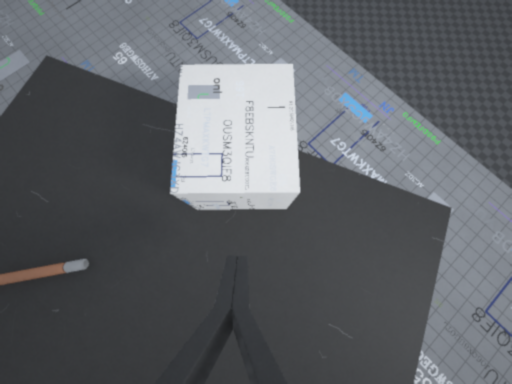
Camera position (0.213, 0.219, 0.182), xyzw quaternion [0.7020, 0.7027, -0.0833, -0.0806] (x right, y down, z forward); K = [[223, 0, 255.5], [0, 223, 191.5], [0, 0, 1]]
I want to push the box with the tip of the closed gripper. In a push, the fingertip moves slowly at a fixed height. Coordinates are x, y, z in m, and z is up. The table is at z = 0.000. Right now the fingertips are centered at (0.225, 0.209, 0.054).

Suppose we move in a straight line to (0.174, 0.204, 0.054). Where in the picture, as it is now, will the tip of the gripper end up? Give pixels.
(231, 178)

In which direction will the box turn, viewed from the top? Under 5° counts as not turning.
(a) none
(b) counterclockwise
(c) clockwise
a

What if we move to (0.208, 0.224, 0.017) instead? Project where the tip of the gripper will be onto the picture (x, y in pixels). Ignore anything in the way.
(262, 237)

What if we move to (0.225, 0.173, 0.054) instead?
(172, 268)
